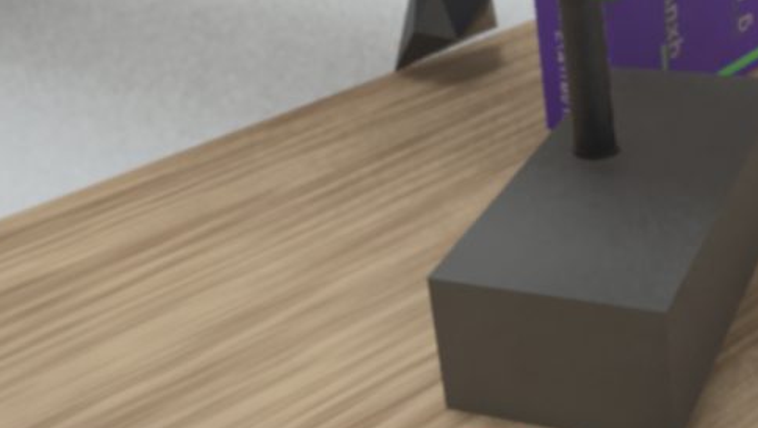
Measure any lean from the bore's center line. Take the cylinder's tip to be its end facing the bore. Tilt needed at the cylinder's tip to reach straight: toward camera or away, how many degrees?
Toward, 4°
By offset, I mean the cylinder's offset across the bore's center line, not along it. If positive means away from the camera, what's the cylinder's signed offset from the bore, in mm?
-6.6 mm
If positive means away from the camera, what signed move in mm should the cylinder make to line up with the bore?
+6.6 mm
